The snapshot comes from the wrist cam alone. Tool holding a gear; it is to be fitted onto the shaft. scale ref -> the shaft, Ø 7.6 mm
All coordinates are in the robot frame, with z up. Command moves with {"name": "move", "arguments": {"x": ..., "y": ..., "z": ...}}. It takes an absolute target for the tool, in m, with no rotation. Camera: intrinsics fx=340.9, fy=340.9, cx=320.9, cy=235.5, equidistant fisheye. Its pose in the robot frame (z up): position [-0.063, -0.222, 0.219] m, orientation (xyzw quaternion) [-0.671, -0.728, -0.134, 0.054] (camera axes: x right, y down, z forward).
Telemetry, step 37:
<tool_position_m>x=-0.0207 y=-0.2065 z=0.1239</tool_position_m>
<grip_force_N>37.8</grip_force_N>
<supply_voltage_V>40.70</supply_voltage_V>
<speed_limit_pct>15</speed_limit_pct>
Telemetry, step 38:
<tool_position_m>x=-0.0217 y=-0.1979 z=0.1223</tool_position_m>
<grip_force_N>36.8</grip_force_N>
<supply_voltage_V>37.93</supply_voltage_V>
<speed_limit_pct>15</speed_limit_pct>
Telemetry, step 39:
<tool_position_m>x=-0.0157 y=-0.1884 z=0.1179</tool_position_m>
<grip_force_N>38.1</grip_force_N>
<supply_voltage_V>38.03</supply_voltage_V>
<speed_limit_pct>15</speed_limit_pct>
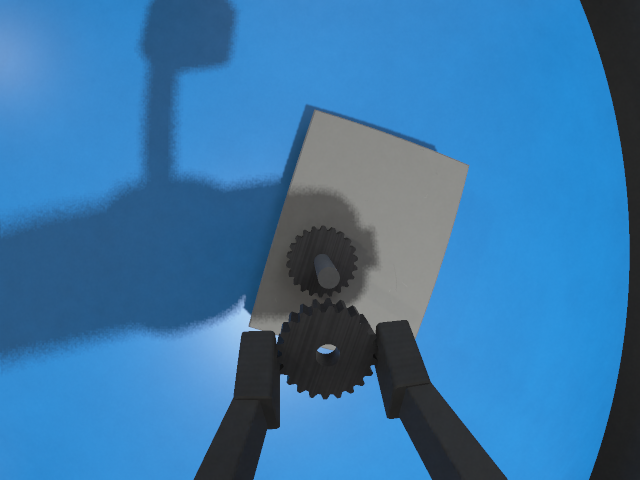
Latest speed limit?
15%

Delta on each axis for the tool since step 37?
x=0.0050 y=0.0181 z=-0.0060

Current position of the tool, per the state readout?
x=-0.0157 y=-0.1884 z=0.1179
